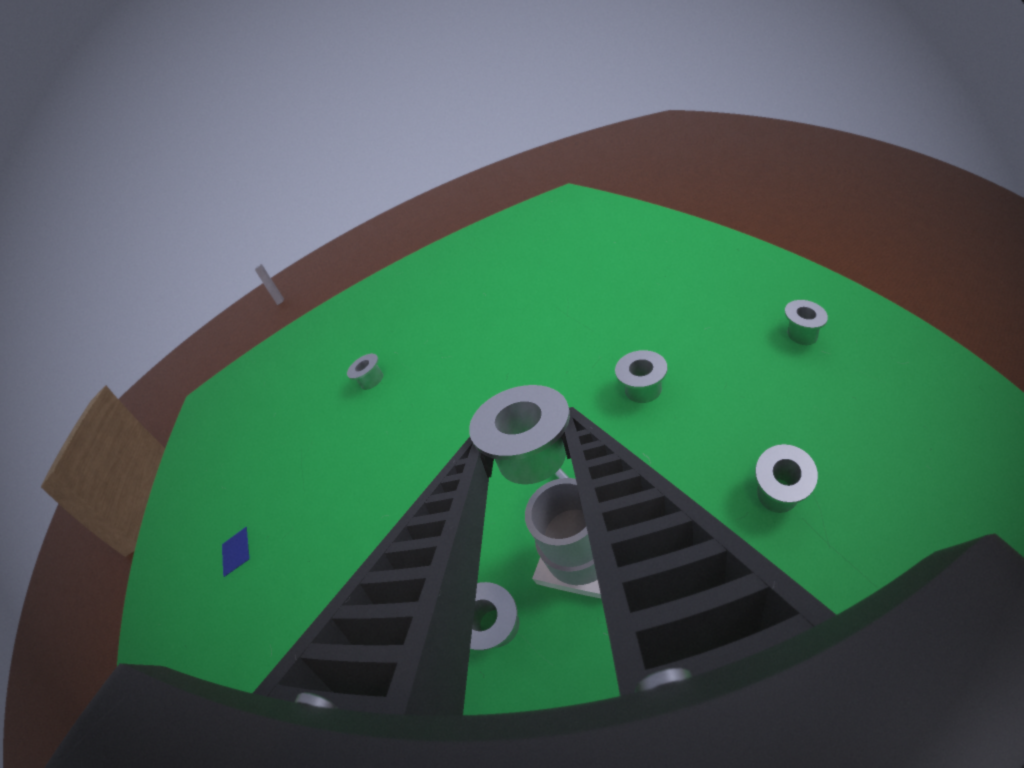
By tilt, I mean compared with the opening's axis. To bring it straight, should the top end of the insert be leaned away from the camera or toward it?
Lean it 5 degrees toward the camera.
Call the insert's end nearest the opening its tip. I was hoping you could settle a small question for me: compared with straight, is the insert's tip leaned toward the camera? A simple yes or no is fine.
Yes
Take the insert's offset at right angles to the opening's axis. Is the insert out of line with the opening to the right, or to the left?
left
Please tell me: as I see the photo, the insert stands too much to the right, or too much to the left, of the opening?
Too much to the left
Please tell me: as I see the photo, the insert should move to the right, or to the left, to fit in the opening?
To the right
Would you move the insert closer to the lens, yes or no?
Yes
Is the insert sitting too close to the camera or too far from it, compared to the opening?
Too far
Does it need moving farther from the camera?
No.
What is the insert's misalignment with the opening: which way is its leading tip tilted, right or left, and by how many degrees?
Left, 4 degrees
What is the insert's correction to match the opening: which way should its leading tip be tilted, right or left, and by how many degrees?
Right, 4 degrees
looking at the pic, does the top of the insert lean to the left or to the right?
right
